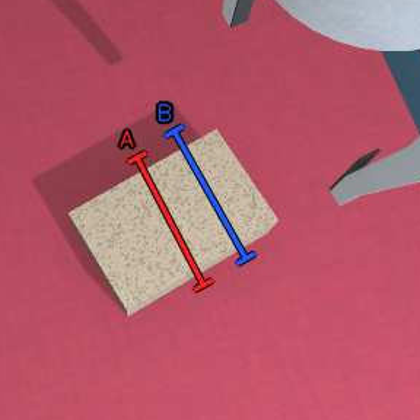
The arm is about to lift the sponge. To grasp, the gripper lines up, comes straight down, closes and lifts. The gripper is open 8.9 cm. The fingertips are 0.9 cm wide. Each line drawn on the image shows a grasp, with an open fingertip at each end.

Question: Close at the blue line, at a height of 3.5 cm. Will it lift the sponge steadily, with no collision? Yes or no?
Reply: No
